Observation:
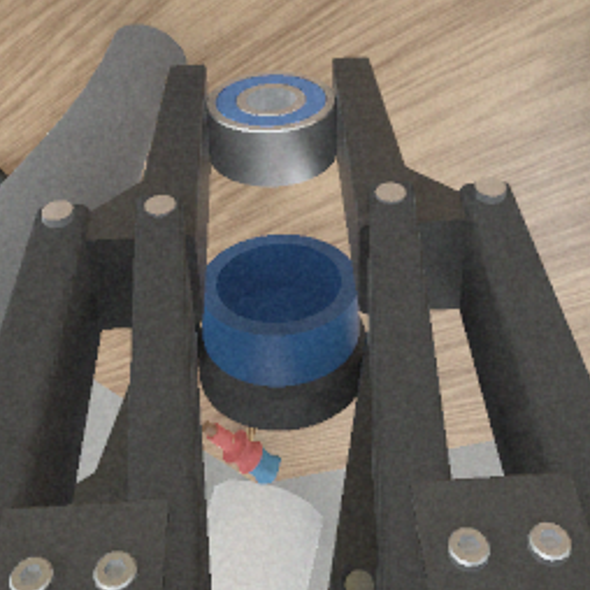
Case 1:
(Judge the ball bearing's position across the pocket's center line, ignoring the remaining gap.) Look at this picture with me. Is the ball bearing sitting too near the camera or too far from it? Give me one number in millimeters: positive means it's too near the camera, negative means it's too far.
-2.5 mm
